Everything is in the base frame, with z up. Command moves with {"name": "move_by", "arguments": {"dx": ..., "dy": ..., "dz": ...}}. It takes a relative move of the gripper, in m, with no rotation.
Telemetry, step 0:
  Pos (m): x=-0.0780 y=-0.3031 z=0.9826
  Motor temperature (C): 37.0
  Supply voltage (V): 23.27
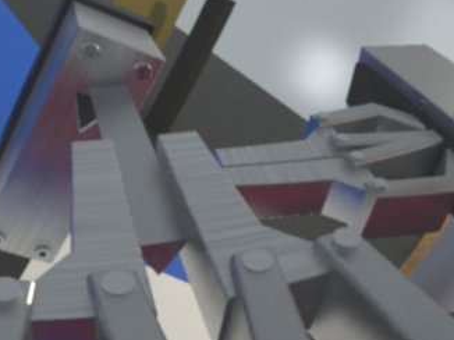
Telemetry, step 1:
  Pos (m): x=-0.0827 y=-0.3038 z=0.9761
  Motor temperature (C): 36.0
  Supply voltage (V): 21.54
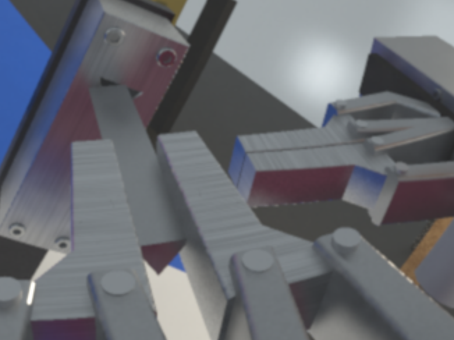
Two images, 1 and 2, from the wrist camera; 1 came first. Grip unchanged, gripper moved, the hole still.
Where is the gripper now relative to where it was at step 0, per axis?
x=-0.0047 y=-0.0007 z=-0.0065
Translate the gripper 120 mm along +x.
{"name": "move_by", "arguments": {"dx": 0.1200, "dy": 0.0000, "dz": 0.0000}}
